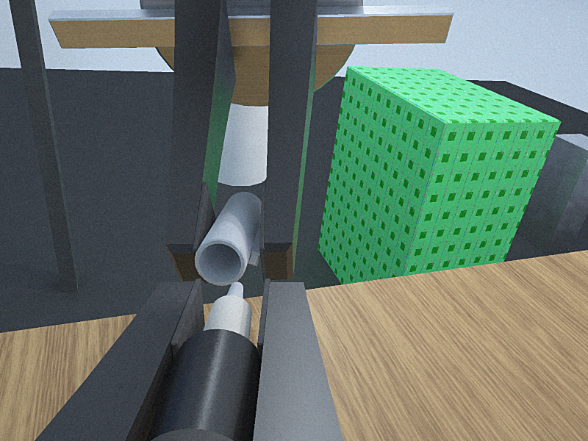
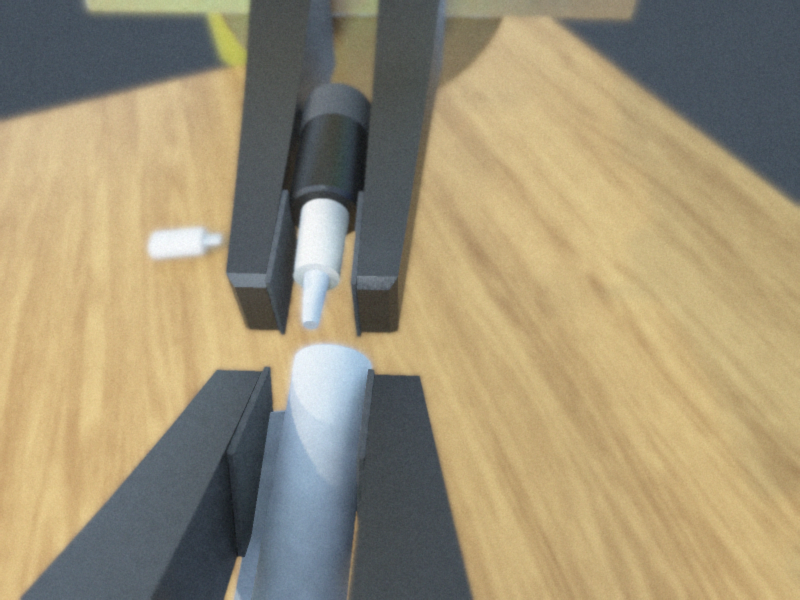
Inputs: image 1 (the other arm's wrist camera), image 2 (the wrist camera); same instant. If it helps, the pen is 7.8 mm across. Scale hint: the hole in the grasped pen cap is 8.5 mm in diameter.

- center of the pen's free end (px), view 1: (237, 287)
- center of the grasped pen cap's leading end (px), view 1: (220, 263)
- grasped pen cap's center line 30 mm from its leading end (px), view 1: (242, 215)
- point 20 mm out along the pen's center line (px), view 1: (246, 242)
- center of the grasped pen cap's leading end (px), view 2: (333, 361)
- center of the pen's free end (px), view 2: (310, 325)
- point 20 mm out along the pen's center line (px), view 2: (292, 458)
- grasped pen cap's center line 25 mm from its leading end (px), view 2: (305, 557)
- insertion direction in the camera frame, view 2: [0.03, -0.81, 0.58]
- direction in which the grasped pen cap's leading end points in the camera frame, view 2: [0.07, -0.84, 0.54]
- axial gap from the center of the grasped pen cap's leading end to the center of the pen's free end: 7 mm
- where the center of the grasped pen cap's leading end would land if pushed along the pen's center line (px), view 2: (338, 319)
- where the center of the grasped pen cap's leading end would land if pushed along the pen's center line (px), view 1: (214, 279)
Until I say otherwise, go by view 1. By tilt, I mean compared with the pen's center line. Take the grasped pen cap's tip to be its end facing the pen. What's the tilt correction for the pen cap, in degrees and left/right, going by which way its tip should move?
3.3° right
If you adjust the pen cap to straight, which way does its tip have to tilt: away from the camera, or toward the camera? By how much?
Away from the camera, 2.4 degrees
